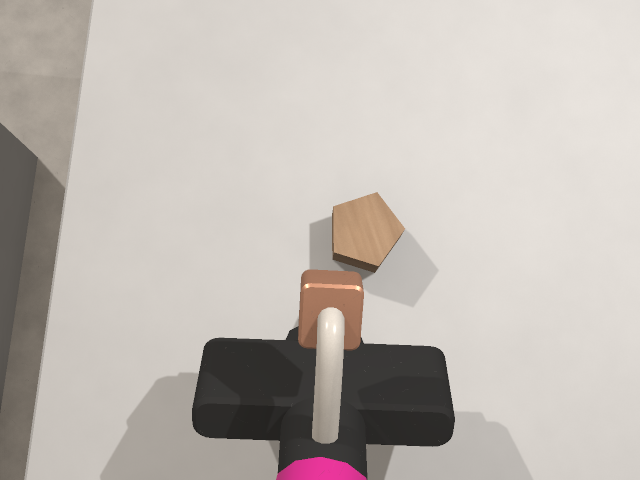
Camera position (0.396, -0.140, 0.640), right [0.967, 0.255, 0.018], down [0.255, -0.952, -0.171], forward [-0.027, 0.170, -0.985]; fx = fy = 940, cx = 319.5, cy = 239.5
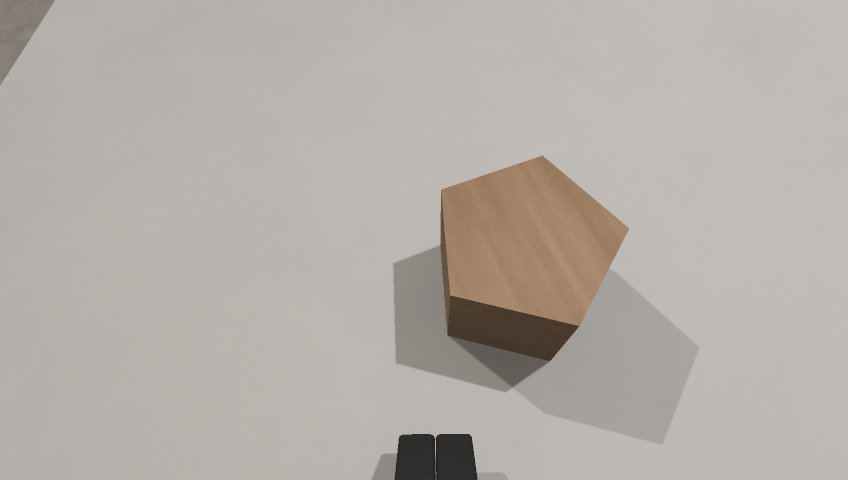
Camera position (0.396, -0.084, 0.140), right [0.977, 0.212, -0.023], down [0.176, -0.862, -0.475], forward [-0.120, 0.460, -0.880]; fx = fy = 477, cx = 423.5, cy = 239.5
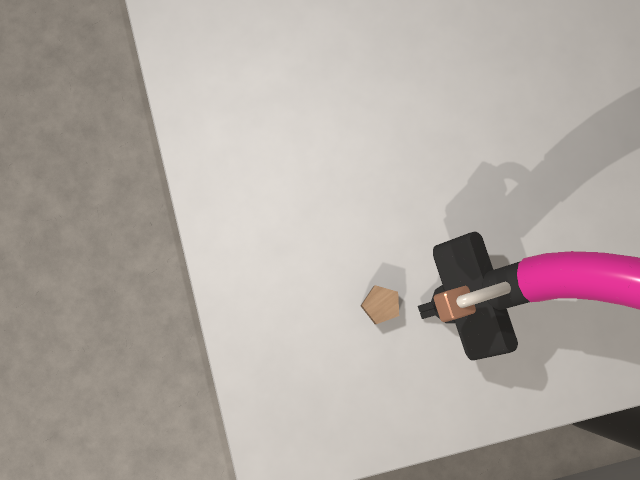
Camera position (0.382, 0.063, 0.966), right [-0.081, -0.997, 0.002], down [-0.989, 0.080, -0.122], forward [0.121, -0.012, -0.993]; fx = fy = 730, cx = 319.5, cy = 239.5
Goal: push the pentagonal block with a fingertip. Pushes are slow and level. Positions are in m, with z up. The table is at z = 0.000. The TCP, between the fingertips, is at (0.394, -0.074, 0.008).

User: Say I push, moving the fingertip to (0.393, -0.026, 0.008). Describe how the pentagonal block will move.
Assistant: It slides, and turns clockwise by about 20° (seen from above).
